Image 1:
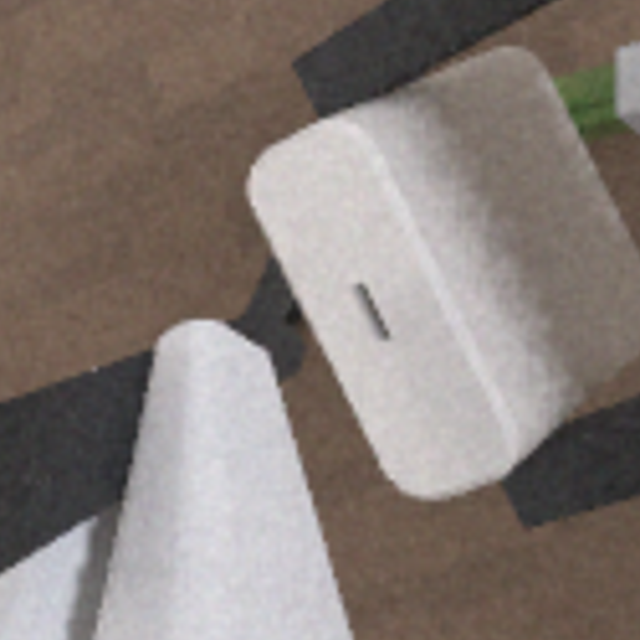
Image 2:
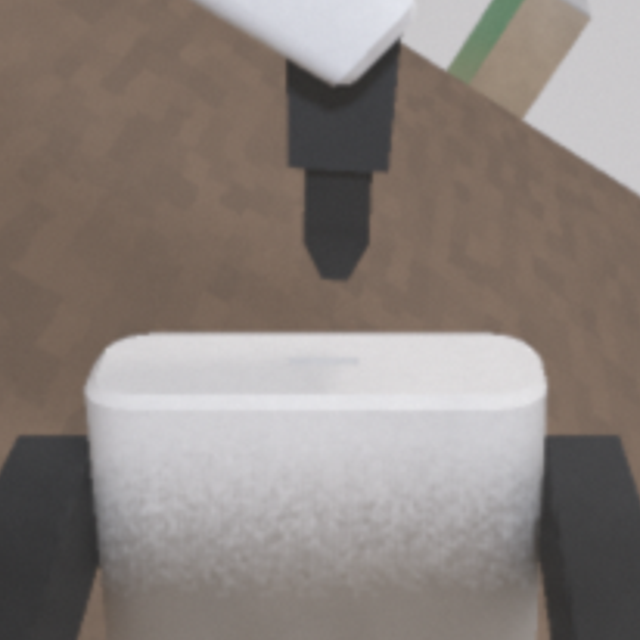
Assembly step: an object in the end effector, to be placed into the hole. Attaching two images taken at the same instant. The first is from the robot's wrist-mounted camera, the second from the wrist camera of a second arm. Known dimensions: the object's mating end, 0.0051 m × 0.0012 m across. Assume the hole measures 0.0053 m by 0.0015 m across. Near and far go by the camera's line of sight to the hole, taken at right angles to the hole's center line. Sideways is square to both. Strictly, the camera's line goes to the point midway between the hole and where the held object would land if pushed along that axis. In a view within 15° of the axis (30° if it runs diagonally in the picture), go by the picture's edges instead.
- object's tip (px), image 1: (299, 339)
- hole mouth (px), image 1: (370, 312)
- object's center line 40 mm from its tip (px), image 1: (5, 480)
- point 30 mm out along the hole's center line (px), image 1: (192, 423)
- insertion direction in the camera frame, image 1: [0.60, -0.30, 0.74]
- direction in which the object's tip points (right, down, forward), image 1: [0.64, -0.26, 0.72]
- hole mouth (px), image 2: (323, 361)
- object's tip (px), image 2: (334, 279)
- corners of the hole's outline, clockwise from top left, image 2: (289, 357), (358, 357), (358, 365), (287, 365)
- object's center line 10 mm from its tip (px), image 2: (339, 152)
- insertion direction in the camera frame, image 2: [0.00, 0.91, 0.41]
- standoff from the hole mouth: 5.0 mm
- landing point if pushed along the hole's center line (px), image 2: (335, 339)
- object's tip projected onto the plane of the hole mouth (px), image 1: (325, 323)
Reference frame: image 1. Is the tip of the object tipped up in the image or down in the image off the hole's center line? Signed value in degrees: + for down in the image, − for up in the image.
3
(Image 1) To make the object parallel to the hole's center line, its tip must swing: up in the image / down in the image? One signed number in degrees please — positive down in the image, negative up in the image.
-3
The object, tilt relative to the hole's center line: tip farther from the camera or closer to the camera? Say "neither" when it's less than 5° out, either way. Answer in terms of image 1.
neither
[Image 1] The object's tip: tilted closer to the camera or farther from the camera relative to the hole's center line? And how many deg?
closer, 1°
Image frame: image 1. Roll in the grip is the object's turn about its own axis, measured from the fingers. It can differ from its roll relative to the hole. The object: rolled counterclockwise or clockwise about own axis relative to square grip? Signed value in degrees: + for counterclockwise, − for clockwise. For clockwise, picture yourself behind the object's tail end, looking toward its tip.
0
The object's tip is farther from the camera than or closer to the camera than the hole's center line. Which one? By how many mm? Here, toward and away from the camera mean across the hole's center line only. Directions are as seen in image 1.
farther, 4.4 mm
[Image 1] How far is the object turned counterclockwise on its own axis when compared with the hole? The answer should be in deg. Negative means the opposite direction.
0
